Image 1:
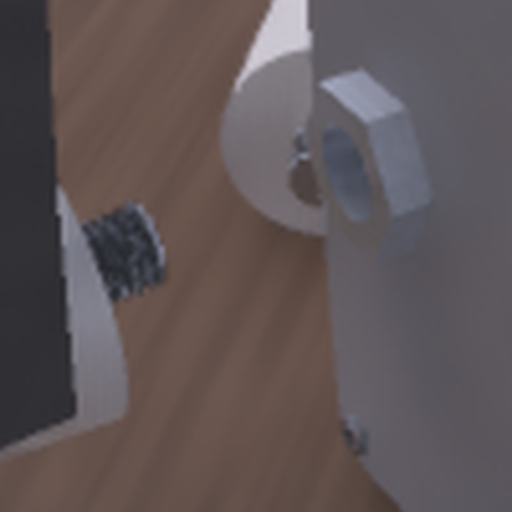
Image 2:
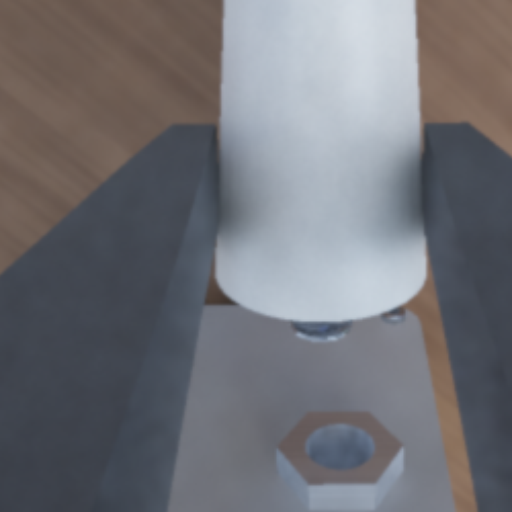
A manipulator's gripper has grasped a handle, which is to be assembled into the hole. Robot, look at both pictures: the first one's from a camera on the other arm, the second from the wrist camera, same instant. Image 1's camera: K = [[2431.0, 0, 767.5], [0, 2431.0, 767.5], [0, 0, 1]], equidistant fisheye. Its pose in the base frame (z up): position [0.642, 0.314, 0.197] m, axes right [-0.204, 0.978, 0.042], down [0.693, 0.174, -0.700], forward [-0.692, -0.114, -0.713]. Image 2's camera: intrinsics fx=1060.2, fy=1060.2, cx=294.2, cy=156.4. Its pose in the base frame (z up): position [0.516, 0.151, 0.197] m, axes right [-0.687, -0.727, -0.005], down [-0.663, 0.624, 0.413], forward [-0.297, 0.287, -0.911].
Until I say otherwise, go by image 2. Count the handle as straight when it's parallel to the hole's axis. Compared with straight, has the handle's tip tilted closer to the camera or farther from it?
Closer to the camera.
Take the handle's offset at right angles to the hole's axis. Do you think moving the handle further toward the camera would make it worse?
Yes
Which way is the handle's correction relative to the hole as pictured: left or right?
Right
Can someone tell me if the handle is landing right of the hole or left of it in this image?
It's landing left of it.
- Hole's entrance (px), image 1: x=346, y=174
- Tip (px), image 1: x=149, y=243
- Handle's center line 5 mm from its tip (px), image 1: x=106, y=260
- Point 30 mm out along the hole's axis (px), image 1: x=100, y=260
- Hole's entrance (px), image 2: x=340, y=446
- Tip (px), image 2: x=321, y=325
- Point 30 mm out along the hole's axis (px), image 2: x=340, y=293
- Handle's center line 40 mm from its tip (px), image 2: x=319, y=81
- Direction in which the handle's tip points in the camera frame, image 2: [0.01, 0.93, 0.37]
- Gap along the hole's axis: 25.3 mm
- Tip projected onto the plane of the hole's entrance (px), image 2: x=322, y=454
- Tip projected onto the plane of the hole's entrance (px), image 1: x=358, y=170
